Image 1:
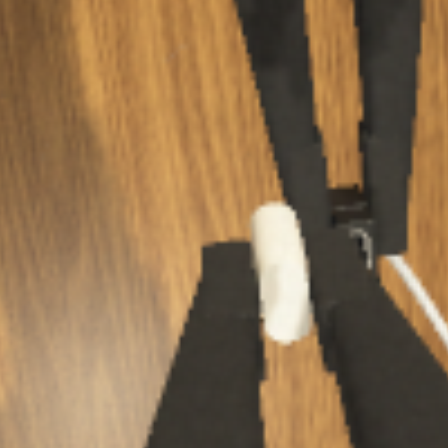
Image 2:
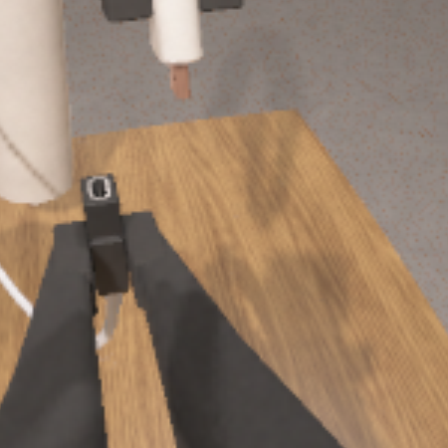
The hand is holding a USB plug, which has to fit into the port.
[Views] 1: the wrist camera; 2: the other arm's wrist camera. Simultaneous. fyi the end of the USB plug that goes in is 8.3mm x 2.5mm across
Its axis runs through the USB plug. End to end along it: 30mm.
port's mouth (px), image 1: (358, 255)
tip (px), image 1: (273, 227)
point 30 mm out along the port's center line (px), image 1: (382, 322)
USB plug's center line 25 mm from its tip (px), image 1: (283, 288)
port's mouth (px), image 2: (98, 188)
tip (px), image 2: (180, 92)
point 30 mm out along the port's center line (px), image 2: (78, 51)
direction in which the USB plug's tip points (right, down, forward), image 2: [0.15, 0.83, 0.54]
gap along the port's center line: 2.49 cm
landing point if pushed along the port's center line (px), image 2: (190, 216)
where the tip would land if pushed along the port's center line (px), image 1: (265, 180)

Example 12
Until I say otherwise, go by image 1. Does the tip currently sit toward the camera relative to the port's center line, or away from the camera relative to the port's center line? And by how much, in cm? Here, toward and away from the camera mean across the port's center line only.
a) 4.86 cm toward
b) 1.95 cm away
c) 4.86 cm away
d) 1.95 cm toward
d

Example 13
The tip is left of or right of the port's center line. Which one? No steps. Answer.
left

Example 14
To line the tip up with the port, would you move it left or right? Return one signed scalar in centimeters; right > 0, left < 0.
+1.33

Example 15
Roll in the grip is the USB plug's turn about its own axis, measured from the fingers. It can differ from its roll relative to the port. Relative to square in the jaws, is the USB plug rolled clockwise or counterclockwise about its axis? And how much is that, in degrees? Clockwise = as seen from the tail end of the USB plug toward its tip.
0°
